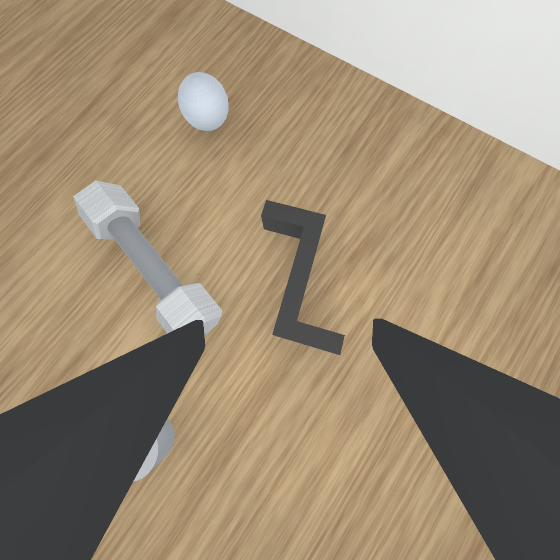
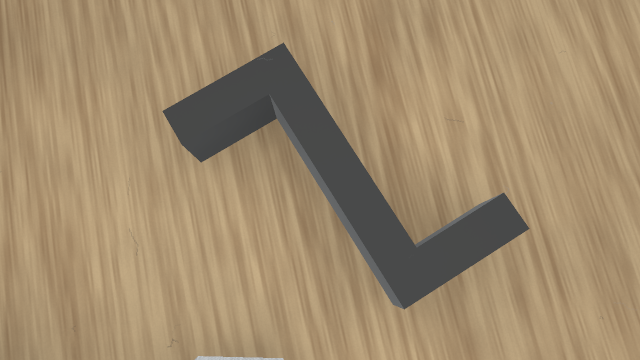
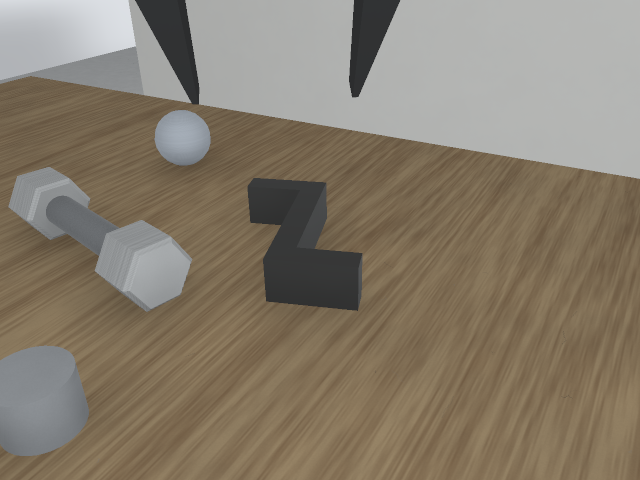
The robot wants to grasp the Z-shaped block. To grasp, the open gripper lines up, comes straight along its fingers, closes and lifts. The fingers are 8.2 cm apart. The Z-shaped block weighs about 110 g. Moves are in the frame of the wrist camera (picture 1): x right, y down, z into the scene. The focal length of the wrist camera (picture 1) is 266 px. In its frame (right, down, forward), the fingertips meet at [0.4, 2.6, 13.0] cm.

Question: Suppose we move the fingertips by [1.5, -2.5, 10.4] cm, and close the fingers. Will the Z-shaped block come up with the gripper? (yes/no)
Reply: no

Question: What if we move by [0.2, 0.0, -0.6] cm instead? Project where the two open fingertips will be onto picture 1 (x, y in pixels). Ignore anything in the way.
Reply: [205, 336] and [382, 335]

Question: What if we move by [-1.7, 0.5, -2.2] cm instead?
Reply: [148, 355] and [350, 354]

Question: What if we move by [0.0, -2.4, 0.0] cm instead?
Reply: [204, 284] and [372, 281]

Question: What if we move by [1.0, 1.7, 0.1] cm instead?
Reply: [225, 366] and [392, 365]

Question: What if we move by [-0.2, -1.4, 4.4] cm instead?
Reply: [220, 299] and [346, 298]

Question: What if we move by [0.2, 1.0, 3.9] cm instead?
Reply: [225, 337] and [354, 336]

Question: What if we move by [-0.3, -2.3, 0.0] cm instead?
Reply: [198, 287] and [366, 285]

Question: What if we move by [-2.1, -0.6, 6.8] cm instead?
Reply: [201, 307] and [311, 305]
